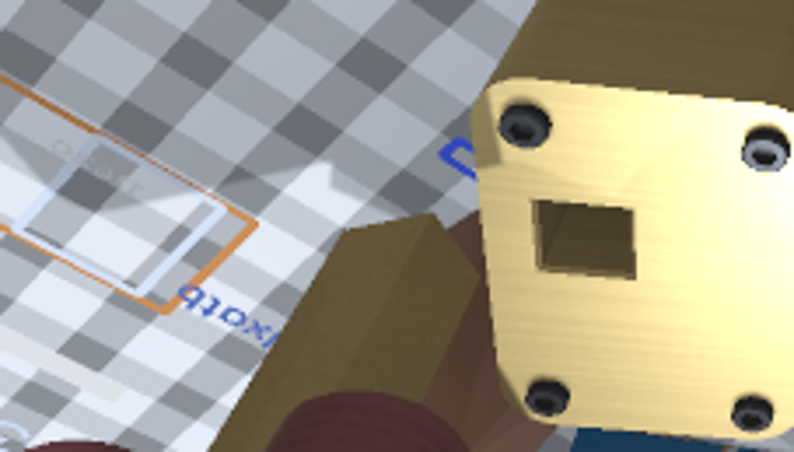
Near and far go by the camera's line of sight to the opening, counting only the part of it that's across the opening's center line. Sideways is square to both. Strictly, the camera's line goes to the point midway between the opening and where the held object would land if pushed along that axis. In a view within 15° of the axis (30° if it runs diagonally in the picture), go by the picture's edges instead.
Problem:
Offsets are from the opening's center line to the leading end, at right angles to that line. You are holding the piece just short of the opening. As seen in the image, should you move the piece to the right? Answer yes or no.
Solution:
Yes
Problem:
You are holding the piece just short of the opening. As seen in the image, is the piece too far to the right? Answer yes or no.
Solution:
No
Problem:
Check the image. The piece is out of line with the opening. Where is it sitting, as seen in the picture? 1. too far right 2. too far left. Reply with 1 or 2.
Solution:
2
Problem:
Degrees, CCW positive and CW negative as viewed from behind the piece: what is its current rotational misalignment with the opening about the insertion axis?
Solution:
23°
